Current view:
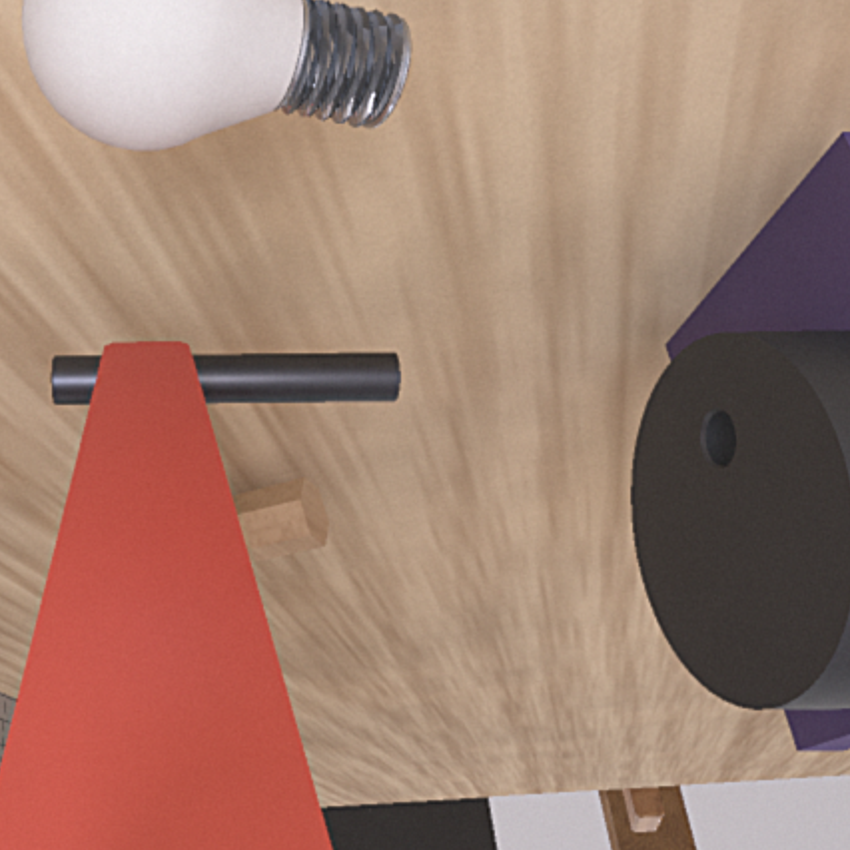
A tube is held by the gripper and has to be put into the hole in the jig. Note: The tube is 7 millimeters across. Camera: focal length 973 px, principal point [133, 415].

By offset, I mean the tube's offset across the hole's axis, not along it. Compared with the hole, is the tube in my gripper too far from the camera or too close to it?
It's too far from the camera.
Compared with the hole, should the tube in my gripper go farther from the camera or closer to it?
It should go closer to the camera.
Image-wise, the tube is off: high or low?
High
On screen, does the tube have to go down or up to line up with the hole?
Down
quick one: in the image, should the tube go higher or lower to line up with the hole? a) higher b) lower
b
